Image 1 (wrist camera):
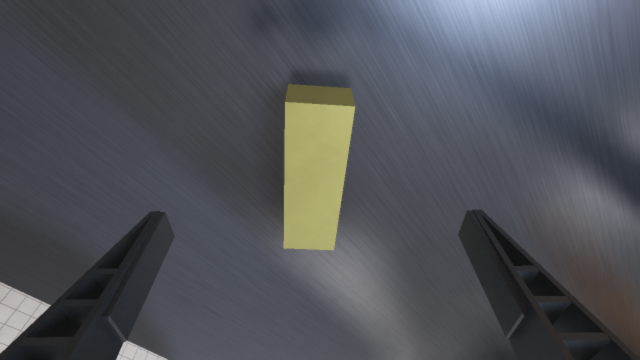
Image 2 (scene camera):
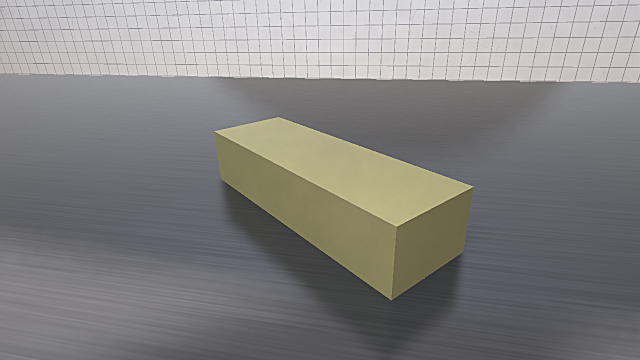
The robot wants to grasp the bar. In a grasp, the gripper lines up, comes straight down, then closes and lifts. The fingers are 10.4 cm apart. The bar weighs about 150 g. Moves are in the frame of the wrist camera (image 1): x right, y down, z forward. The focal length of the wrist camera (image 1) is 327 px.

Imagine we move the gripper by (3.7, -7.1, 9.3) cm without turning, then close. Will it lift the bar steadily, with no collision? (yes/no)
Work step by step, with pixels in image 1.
Open fingertips: (294, 94) and (456, 94)
Their height above the table: 1.6 cm
Way in: a finger hits the bar at (290, 102).
Answer: no

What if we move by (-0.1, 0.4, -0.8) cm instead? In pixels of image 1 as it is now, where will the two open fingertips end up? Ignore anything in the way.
(155, 239) and (467, 237)

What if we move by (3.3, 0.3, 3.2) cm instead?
(275, 221) and (503, 220)

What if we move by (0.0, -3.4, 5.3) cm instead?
(217, 144) and (417, 144)
